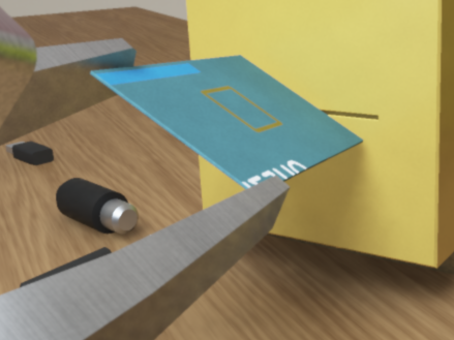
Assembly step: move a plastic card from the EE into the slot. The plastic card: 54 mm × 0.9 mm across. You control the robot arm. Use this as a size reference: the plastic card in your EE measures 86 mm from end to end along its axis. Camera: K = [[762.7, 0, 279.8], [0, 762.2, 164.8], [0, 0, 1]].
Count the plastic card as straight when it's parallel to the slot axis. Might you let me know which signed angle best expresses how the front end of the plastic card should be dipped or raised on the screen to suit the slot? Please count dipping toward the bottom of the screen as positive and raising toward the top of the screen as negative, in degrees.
-2.3°
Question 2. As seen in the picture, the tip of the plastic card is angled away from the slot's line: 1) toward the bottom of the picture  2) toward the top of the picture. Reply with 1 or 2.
1
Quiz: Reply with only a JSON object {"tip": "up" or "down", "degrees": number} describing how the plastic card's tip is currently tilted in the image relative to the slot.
{"tip": "down", "degrees": 2.3}
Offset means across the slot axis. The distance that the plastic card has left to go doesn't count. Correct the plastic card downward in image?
Yes
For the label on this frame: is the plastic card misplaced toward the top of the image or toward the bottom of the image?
Top
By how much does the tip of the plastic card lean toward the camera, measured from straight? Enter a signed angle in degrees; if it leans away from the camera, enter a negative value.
-11.4°
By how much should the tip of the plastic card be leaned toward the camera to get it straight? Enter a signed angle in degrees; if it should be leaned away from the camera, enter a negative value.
11.4°
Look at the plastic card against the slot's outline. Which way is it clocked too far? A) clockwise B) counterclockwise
A
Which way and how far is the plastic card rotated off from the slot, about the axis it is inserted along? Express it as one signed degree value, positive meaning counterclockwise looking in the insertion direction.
-30.3°
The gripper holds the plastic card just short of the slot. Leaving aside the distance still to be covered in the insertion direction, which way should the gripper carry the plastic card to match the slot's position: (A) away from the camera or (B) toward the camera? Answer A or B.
A
